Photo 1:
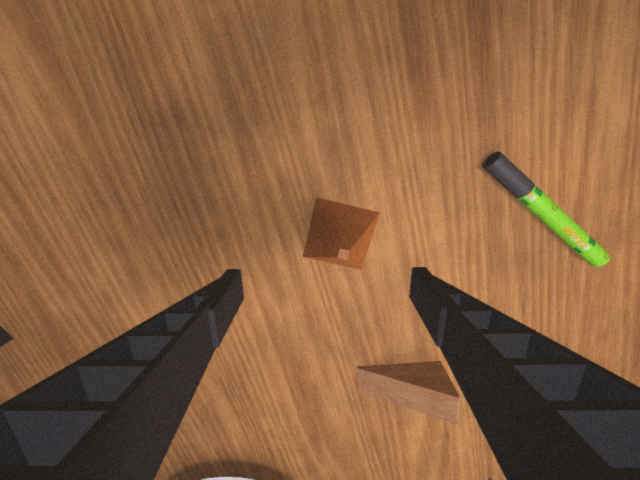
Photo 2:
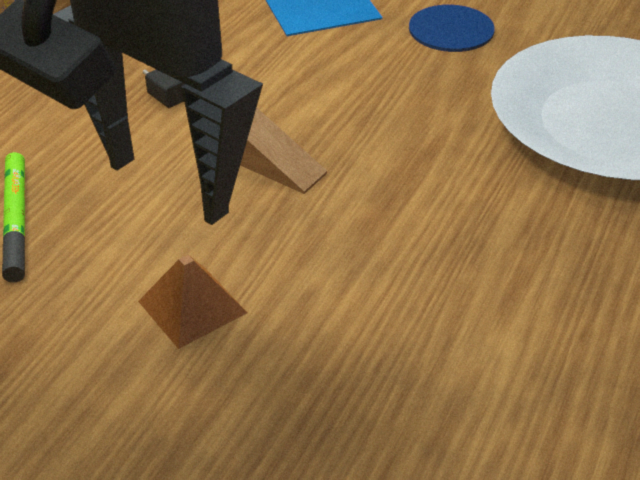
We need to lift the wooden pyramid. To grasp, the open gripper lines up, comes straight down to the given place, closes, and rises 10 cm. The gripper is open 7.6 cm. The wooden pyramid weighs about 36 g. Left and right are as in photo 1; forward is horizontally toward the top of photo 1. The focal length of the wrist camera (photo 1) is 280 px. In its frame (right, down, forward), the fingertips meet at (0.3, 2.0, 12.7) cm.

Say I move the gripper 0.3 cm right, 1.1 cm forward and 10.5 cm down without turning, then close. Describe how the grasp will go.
The fingers miss it, and close on air.
